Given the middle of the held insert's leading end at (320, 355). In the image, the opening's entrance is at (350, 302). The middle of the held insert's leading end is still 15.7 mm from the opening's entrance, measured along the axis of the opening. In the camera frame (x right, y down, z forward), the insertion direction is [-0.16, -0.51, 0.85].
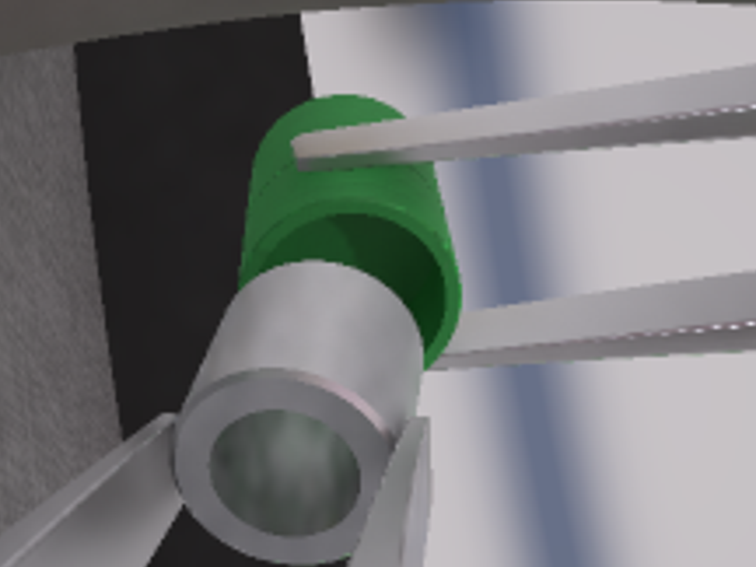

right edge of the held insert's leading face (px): (423, 358)
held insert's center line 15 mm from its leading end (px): (300, 420)
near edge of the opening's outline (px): (347, 213)
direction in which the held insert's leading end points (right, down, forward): [0.00, -0.52, 0.86]
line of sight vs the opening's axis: 27°
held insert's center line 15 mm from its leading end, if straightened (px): (322, 418)
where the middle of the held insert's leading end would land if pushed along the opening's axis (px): (319, 298)
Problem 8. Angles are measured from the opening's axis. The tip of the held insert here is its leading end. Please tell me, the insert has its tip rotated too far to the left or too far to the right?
Too far to the right.
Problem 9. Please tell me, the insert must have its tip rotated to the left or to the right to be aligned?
To the left.
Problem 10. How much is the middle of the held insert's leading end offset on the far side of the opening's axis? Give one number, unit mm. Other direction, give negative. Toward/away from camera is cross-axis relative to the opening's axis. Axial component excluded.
-0.9
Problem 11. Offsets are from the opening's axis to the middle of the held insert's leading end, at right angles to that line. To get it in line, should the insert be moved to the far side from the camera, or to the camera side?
To the far side from the camera, 0.9 mm.
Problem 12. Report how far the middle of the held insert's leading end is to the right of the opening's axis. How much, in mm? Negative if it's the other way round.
-4.1
